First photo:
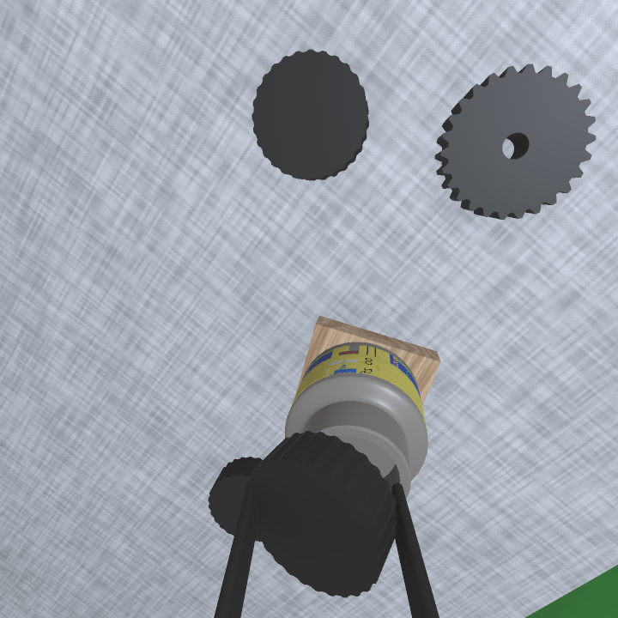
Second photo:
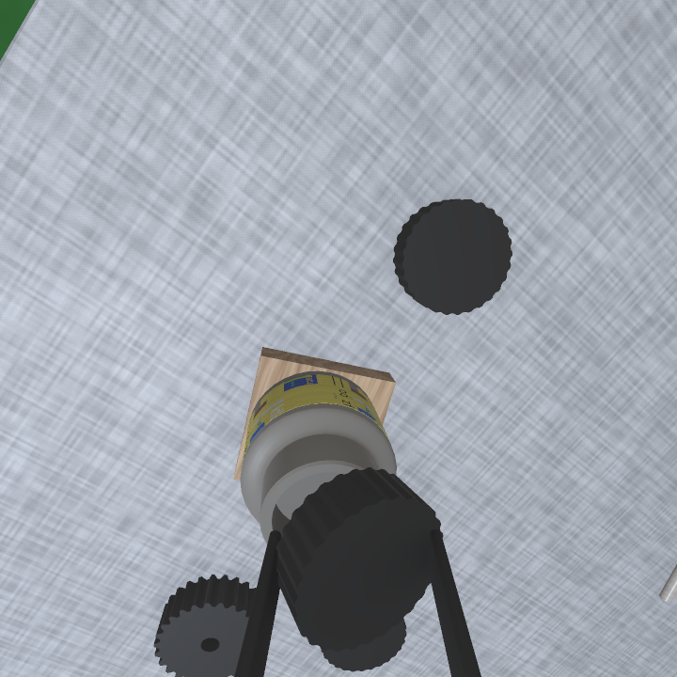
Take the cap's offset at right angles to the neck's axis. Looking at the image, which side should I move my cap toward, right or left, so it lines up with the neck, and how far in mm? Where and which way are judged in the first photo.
Right, 5.9 mm
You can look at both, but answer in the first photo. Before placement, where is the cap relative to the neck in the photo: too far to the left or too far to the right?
It's too far to the left.
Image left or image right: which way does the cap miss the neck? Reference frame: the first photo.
Image left
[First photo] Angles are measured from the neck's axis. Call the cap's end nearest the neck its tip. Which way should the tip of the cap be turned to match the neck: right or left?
Left
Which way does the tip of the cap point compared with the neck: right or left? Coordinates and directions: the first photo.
Right
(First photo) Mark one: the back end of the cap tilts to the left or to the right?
left
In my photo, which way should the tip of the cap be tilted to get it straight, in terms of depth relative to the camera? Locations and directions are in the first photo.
Away from the camera
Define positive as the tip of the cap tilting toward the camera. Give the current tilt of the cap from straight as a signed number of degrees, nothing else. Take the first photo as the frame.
2
